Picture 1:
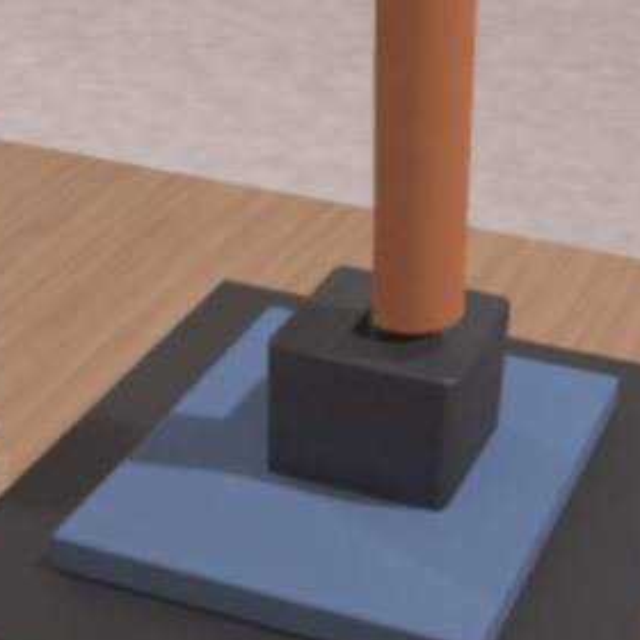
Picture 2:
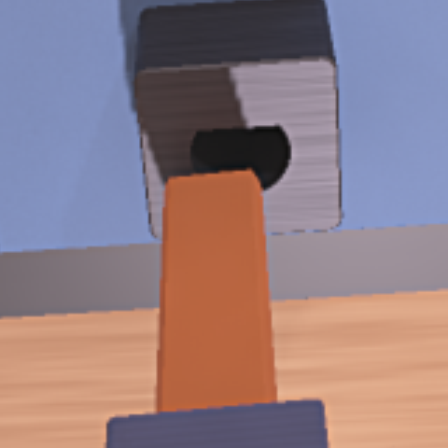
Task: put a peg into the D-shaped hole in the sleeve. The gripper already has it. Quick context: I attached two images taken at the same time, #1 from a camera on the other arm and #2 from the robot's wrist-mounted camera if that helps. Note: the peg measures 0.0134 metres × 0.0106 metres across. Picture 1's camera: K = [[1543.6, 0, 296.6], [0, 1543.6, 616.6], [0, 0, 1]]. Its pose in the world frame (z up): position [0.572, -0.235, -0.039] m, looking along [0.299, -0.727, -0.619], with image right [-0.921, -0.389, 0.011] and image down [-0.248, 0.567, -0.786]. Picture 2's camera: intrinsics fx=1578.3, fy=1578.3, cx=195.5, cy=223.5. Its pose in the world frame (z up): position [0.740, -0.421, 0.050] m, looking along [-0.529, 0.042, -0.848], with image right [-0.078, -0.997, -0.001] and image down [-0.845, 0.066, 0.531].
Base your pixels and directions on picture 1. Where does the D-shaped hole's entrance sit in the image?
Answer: (391, 319)
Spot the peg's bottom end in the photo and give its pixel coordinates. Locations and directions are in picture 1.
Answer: (413, 309)
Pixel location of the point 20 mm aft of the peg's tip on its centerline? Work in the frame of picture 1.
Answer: (416, 163)
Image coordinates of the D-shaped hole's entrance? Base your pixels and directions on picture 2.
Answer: (240, 153)
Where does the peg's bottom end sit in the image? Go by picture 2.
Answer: (213, 198)
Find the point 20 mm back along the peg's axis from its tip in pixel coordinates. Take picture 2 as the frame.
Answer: (214, 276)
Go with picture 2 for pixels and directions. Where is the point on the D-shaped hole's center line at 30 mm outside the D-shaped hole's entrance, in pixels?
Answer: (246, 276)
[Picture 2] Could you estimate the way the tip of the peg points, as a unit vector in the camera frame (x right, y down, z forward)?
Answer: [0.00, -0.50, 0.87]
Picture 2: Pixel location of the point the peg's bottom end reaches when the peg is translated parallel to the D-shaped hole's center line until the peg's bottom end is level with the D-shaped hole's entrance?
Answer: (212, 182)
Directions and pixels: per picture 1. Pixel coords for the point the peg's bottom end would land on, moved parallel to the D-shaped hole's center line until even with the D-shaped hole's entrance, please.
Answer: (411, 338)
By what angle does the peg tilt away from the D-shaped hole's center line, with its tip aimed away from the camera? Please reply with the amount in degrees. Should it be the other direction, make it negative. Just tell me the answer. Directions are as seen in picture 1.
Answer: -1
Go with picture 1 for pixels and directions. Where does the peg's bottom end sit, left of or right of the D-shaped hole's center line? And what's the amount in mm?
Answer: 2.8 mm right
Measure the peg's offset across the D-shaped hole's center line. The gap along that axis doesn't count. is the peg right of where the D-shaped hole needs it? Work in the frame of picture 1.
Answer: yes
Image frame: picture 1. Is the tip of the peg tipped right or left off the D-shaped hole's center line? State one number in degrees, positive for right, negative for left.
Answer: 2
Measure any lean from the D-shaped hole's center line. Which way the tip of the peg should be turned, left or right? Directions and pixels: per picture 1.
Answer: It should be turned to the left.
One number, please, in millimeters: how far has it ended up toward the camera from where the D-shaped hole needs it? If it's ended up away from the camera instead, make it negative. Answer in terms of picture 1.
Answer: +5.3 mm
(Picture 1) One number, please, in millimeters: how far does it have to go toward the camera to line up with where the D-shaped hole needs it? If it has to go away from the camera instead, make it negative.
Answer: -5.3 mm
